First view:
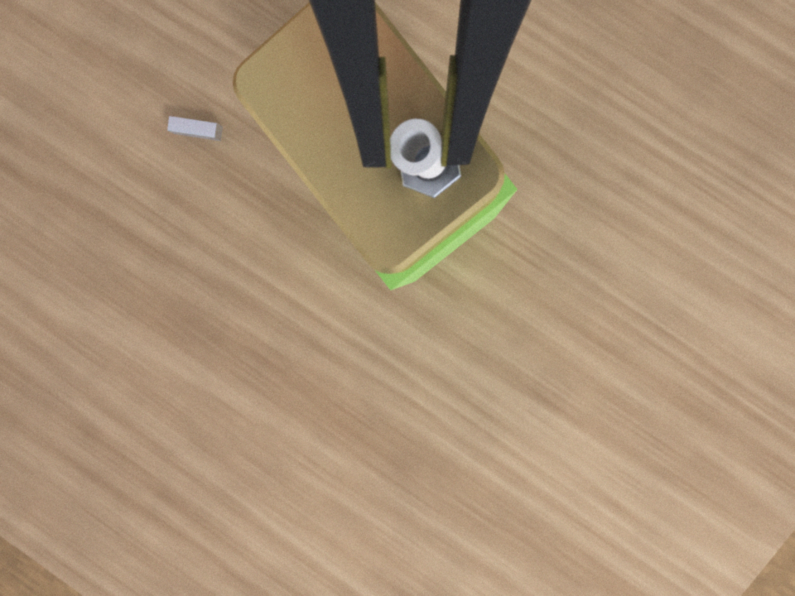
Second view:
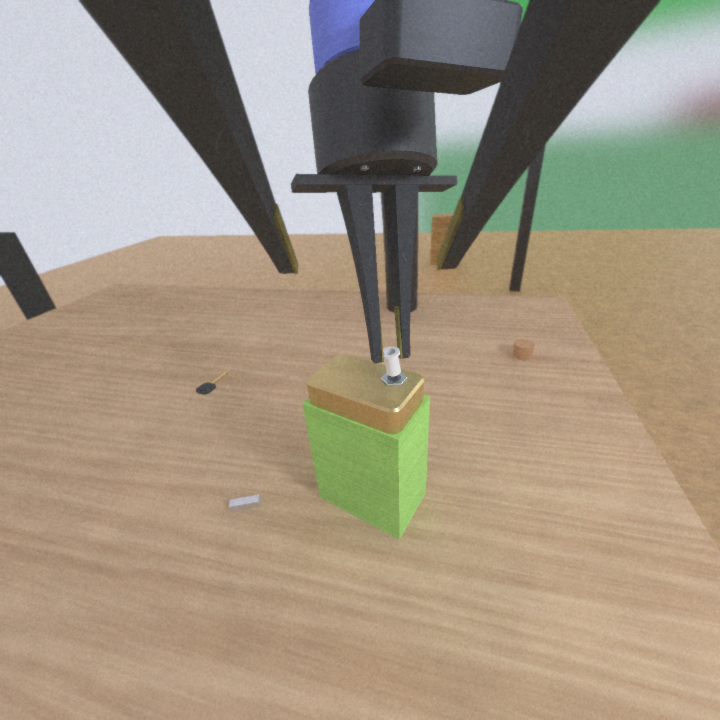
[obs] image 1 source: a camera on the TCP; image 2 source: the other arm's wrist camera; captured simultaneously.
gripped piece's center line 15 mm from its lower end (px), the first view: [417, 149]
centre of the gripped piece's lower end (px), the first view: [428, 160]
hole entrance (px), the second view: [393, 377]
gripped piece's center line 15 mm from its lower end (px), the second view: [390, 355]
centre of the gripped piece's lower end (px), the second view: [393, 372]
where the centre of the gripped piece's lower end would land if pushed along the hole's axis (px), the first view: [429, 163]
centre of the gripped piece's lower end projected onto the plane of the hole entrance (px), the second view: [394, 377]
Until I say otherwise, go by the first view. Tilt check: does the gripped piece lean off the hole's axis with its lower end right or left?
right
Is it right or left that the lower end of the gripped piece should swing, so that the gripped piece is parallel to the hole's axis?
left
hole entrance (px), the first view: [429, 163]
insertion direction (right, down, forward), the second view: [0.07, 0.85, 0.51]
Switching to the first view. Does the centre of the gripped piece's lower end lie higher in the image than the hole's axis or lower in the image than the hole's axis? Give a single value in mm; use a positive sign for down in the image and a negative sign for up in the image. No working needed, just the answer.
-0.1
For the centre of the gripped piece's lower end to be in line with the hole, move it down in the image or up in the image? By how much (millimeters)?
down, 0.1 mm
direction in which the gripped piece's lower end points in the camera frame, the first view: [0.24, -0.06, 0.97]
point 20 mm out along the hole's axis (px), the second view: [393, 354]
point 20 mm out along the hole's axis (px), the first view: [425, 149]
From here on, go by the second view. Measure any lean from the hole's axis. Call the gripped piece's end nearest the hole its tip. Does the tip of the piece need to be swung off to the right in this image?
No.
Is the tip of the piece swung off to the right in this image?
Yes.
